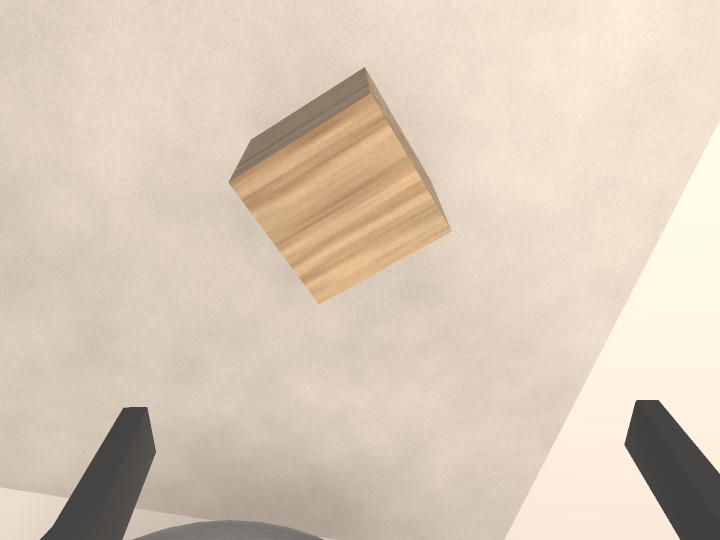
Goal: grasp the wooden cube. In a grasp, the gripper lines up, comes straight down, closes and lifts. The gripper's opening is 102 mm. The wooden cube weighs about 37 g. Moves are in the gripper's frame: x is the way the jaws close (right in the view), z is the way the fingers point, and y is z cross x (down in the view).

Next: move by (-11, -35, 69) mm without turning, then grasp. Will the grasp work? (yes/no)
yes

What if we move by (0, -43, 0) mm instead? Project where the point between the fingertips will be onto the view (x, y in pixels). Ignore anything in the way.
(399, 244)

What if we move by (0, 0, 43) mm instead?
(381, 321)
